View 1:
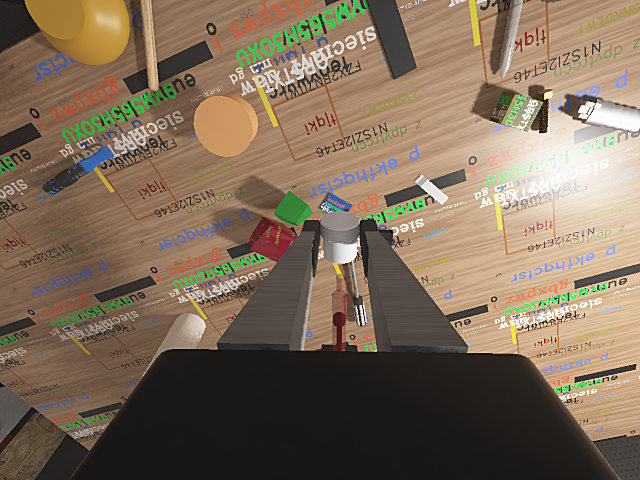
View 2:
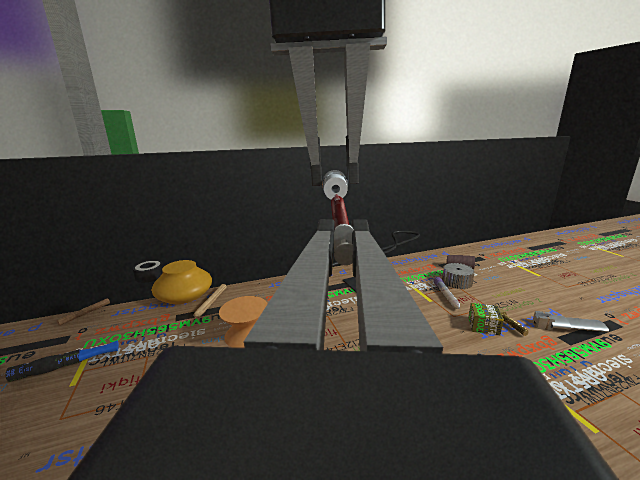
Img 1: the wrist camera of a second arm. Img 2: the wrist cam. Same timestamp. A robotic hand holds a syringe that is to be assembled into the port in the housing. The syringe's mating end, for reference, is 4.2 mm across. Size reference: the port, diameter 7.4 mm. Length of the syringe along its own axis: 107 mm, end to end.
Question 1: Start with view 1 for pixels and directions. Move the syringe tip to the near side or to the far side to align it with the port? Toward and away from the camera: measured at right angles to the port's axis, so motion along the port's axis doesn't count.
Near side

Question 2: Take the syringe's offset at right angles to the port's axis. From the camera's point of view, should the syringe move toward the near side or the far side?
Toward the near side.
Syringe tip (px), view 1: (339, 275)
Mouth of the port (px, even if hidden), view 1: (339, 254)
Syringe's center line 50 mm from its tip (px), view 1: (339, 330)
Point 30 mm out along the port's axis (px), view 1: (339, 291)
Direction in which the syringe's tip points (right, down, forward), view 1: [-0.02, -0.86, -0.51]
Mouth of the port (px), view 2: (335, 188)
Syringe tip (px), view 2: (336, 196)
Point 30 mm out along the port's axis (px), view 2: (337, 198)
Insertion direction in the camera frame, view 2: [-0.01, -0.39, 0.92]
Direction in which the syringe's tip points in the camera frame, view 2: [-0.01, -0.38, 0.92]
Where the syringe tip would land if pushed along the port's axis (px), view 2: (335, 190)
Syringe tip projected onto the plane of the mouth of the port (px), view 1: (339, 252)
